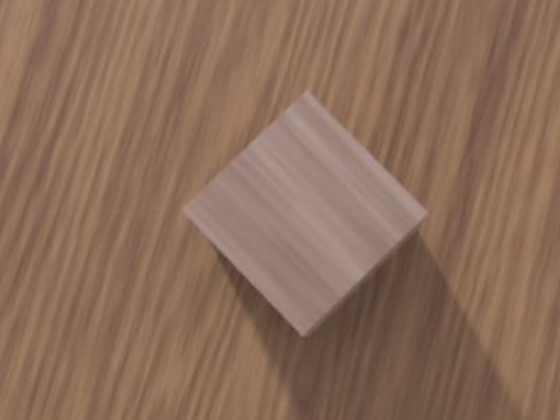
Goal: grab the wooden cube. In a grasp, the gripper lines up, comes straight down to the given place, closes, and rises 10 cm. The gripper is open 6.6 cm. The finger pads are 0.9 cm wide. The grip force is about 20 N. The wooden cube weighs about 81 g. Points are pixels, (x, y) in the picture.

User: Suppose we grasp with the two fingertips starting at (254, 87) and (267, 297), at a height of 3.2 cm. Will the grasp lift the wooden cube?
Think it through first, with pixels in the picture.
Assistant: Way in: a finger hits the wooden cube at (277, 300).
Answer: No
